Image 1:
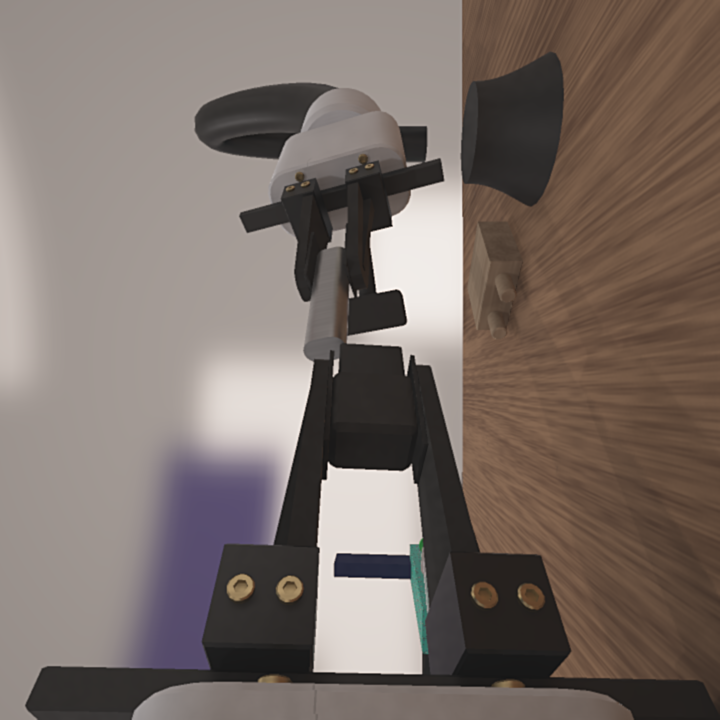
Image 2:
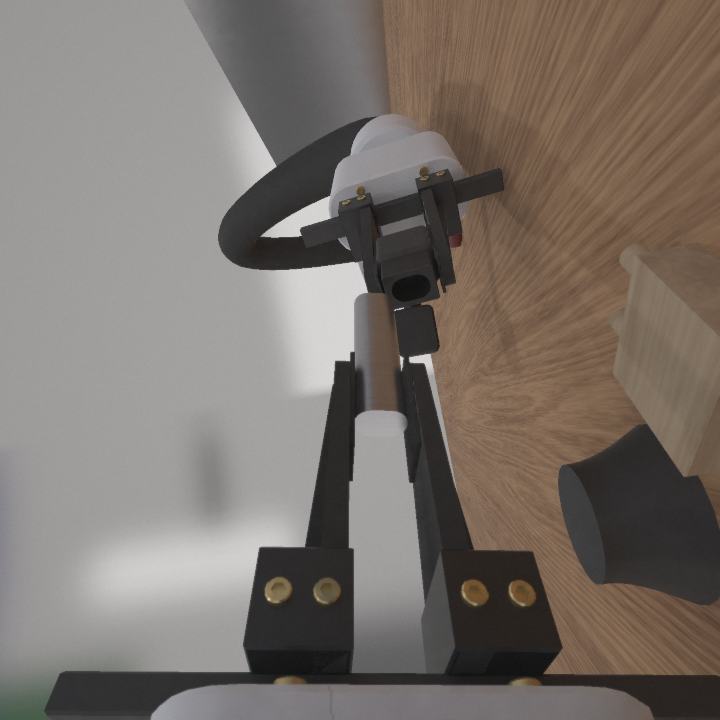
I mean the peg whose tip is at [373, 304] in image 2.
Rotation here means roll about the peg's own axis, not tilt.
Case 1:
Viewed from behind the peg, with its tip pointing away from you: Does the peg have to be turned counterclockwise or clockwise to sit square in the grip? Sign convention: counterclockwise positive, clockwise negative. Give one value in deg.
0

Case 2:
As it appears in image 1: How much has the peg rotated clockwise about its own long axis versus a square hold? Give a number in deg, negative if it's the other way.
0

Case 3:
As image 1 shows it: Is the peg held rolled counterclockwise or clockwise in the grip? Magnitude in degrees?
0°
